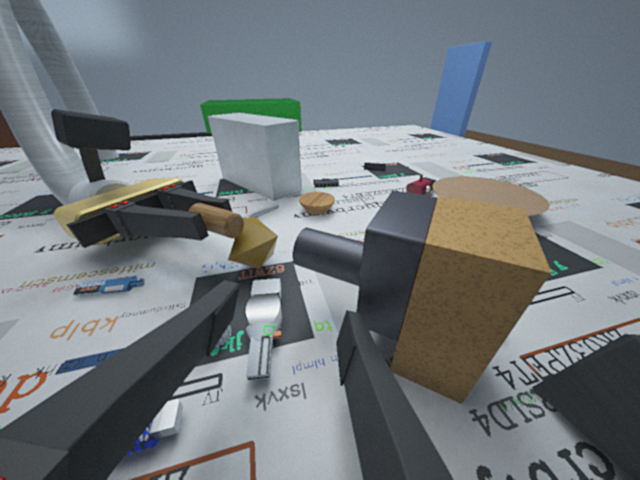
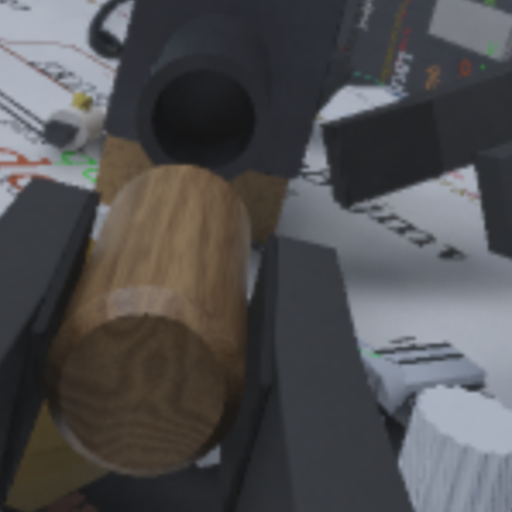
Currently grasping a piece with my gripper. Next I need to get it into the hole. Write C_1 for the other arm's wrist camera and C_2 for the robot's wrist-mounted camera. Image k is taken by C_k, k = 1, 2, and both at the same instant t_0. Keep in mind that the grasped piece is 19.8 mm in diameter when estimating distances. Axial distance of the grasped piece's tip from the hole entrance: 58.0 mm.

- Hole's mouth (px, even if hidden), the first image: (303, 246)
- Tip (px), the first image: (236, 226)
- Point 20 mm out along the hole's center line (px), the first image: (278, 239)
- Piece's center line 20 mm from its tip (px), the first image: (217, 220)
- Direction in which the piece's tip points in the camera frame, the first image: [0.89, 0.25, -0.39]
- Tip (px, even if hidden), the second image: (179, 229)
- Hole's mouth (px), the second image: (203, 120)
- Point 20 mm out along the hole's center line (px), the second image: (196, 150)
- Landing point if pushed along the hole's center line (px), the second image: (203, 119)
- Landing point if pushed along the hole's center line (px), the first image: (303, 246)
